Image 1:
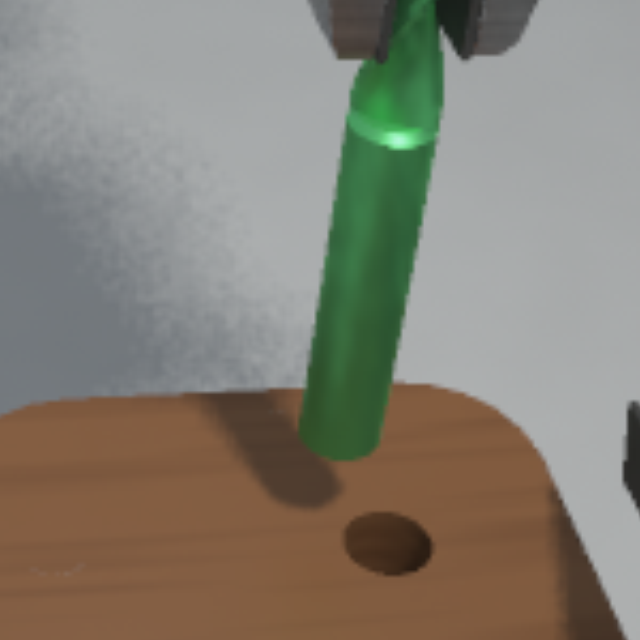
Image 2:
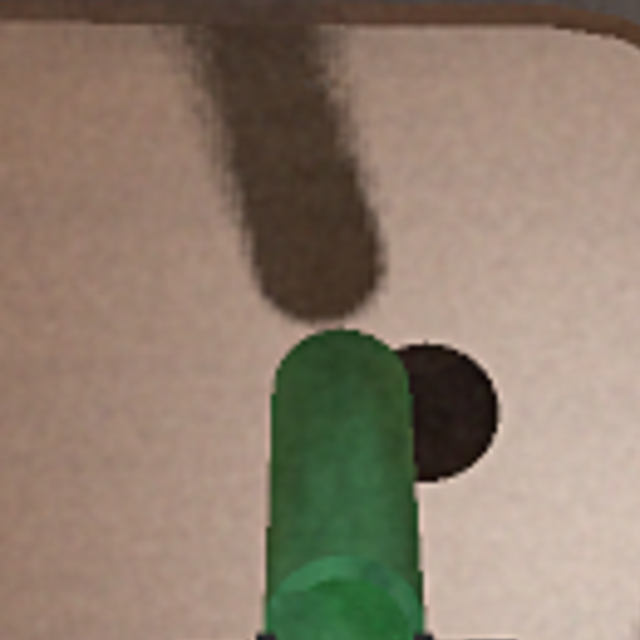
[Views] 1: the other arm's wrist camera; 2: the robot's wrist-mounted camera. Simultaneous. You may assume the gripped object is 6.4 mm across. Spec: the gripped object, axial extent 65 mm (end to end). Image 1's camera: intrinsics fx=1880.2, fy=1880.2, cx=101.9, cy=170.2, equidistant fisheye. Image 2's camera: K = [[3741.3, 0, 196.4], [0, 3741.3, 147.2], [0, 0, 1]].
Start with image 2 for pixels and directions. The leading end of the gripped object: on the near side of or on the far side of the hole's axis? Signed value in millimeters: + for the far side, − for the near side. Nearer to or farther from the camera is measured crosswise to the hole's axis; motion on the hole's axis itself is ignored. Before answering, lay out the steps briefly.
Image 2: leading end at [340, 389], hole at [425, 413]
Image 1: leading end at [338, 439], hole at [387, 543]
Let g be the gap along the axis, d the offset away from image 2's camera, and s the offset to the right in image 2
s ≈ -4.0 mm
In image 2 it looks -1.4 mm out along the axis: 0.34 g + 0.94 d + 0.03 s = -1.4
In image 1 it looks 7.1 mm out along the axis: 0.73 g - 0.61 d + 0.31 s = 7.1
Solving: g = 7.9 mm, d = -4.2 mm
Answer: -4.2
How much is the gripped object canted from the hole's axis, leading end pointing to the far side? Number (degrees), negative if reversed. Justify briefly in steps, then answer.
Leading end at [340, 389]
20 mm back along its center line: [343, 548]
If it were straight, that would be at [343, 548]
The difference has a component of 0.0 px to the near side
At about 22.42 px/mm, that's 0.0 / 22.42 = 0.0 mm
Its rear end leans asin(0.0 / 20) = 0° that way
Answer: 0
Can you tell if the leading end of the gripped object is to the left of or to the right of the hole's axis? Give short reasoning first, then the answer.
Leading end at [340, 389], hole at [425, 413]
Gap along the axis ≈ 7.9 mm
Pushed straight in, it lands at [339, 335]
Its miss has a component of 81.9 px left
Scale that way ≈ 20.45 px/mm
Offset = 81.9 / 20.45 = 4.0 mm
Answer: Left
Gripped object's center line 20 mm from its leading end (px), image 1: [375, 227]
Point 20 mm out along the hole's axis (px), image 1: [429, 345]
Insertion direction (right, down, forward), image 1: [-0.06, 0.84, 0.55]
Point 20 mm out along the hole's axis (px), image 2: [438, 567]
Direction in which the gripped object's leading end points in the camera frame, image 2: [0.03, -0.27, 0.96]
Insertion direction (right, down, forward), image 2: [0.03, -0.27, 0.96]
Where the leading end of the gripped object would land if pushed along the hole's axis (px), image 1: [324, 512]
